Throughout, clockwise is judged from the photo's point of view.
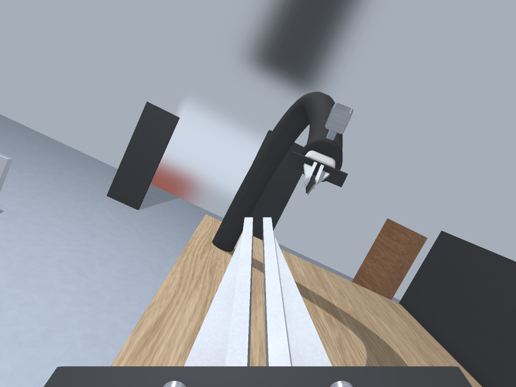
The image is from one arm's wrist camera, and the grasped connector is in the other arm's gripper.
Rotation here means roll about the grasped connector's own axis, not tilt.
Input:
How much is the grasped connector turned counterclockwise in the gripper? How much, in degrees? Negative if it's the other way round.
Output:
-8.7
